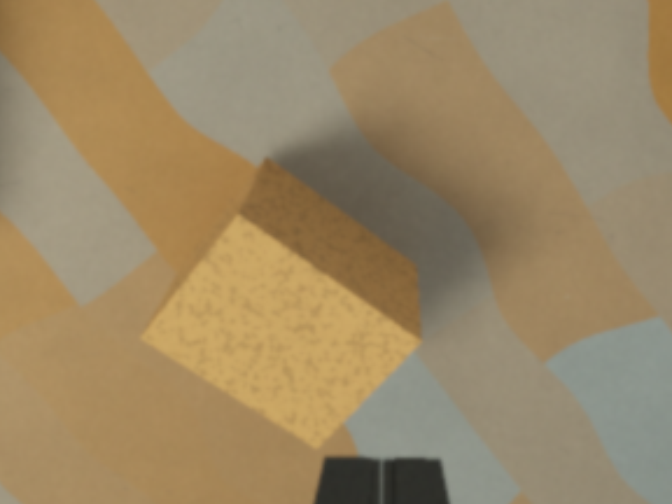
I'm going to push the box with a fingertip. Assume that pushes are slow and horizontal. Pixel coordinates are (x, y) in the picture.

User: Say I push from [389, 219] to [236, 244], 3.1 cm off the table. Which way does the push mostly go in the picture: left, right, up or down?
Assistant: left

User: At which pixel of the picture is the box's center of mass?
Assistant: [291, 298]

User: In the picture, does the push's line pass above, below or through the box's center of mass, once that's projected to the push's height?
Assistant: Above it

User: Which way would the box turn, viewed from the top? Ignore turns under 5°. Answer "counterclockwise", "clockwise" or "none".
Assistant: counterclockwise
